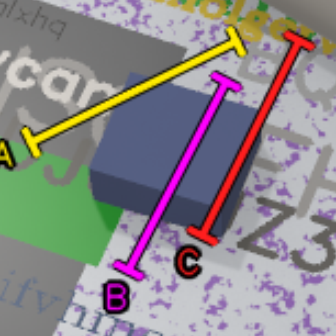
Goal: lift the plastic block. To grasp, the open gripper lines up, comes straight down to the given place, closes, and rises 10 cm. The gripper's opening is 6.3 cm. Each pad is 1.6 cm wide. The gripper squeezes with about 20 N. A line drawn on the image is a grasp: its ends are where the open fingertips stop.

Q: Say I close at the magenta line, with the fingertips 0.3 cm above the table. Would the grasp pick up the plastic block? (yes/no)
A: yes
